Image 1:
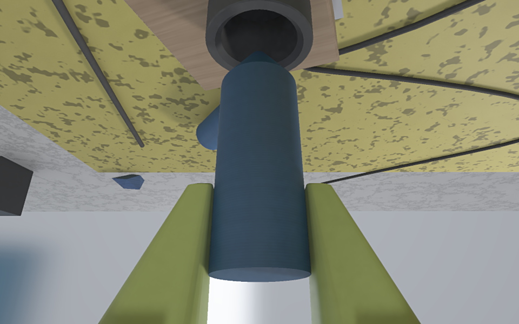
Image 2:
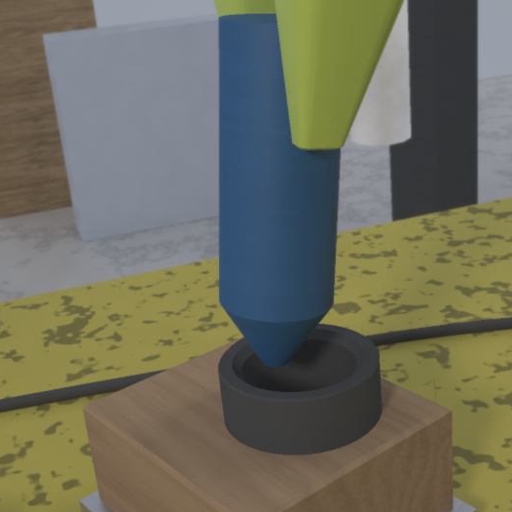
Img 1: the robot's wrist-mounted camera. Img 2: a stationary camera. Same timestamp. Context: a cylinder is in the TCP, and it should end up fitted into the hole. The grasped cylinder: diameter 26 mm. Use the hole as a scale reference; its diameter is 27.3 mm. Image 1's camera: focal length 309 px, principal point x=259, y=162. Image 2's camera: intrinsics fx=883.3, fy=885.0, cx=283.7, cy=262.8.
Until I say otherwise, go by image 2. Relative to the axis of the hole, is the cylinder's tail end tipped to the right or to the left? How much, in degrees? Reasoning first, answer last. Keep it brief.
Tip at x=275, y=361
50 mm back along its center line: x=279, y=149
If it were straight, that would be at x=255, y=151
The difference has a component of 24.9 px to the right
At about 4.71 px/mm, that's 24.9 / 4.71 = 5.3 mm
Its tail end leans asin(5.3 / 50) = 6° that way, so its tip points to the left
=> Right, 6 degrees
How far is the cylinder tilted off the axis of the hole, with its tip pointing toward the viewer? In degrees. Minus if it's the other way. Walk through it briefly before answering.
If it were straight, the cylinder would be seen about 62° from end-on
It's seen about 64° from end-on
Its tail end leans 64 - 62 = 2° away from the viewer, so its tip points toward the viewer
=> +2
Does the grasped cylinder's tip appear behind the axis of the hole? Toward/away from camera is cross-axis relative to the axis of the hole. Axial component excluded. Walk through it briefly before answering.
Image 2: tip at x=275, y=361, hole at x=298, y=358
Image 1: tip at x=258, y=57, hole at x=259, y=45
Let g be the gap along the axis, d the offset away from image 2's camera, and s the offset to the right in image 2
s ≈ -5.5 mm
In image 2 it looks -0.3 mm out along the axis: 0.88 g + 0.47 d + 0.01 s = -0.3
In image 1 it looks -0.2 mm across the axis (right is positive): -0.95 d + 0.3 s = -0.2
Solving: g = 0.5 mm, d = -1.5 mm
=> No
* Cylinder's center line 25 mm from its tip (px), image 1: x=258, y=111
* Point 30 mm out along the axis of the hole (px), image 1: x=259, y=119
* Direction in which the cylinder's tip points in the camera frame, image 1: [0.00, -0.88, 0.47]
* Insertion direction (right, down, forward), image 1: [0.00, -0.93, 0.37]
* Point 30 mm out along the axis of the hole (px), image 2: x=288, y=238
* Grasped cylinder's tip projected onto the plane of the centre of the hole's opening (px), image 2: x=275, y=363
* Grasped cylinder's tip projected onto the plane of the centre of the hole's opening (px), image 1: x=258, y=56
